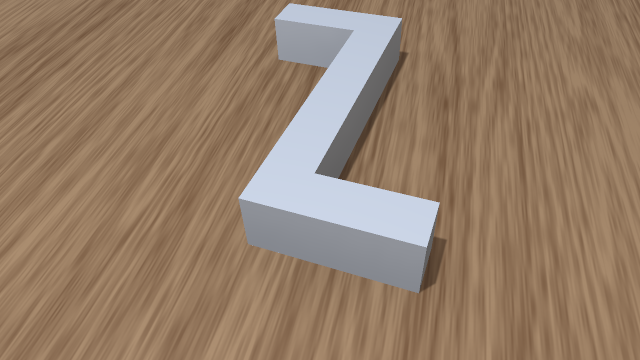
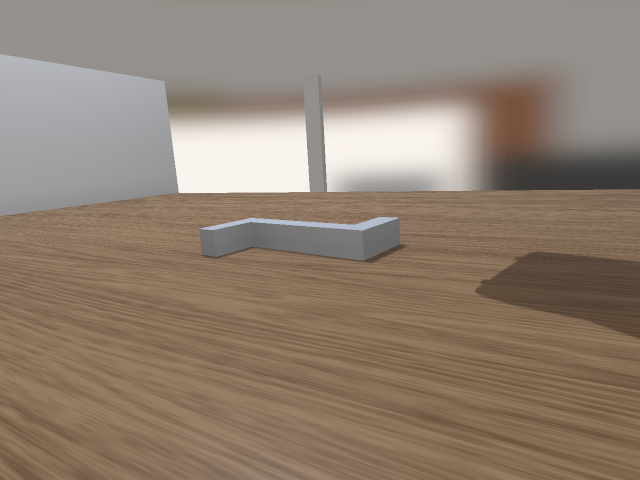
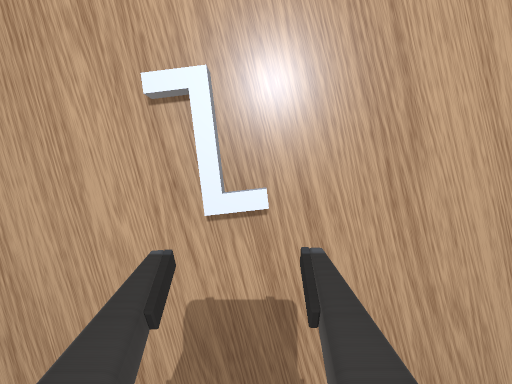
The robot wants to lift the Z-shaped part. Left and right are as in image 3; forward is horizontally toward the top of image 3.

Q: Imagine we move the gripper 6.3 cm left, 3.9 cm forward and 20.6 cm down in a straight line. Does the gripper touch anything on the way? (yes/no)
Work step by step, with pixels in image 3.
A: Path of the gripper's tip: [237, 255] to [185, 154]
Height above the table: 19.0 cm to -1.6 cm
After 18.0 cm, a finger hits the Z-shaped part at [212, 163].
Answer: yes
